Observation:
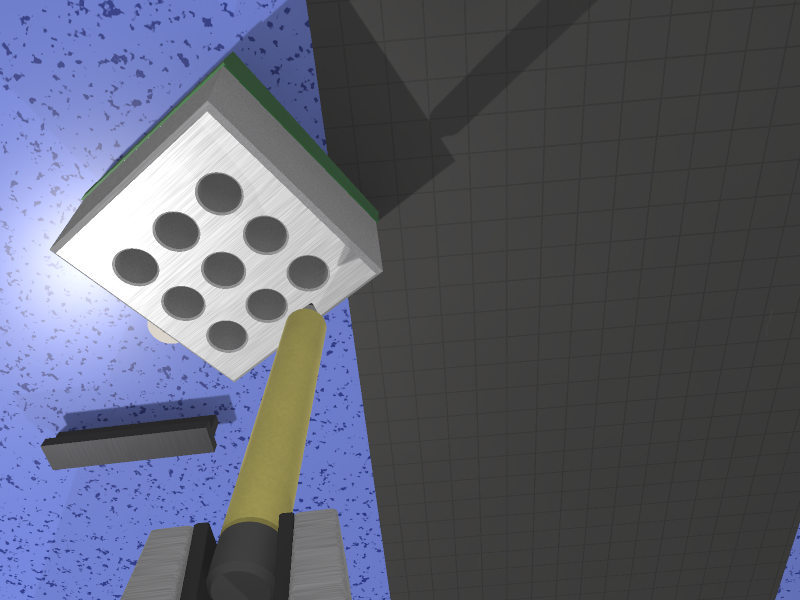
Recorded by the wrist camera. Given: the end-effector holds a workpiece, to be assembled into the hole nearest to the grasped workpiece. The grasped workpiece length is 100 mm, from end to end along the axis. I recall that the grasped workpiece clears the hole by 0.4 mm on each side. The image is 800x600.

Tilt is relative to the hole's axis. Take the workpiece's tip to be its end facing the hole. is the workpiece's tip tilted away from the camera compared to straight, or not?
yes
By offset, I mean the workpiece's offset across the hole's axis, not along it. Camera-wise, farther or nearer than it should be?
Farther
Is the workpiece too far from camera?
Yes
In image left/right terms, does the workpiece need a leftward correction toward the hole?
Yes
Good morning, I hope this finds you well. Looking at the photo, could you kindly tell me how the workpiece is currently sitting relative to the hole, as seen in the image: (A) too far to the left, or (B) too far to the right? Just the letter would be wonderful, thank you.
B
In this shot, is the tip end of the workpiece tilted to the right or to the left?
It's tilted to the right.
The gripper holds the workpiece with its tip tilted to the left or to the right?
The tip is tilted to the right.
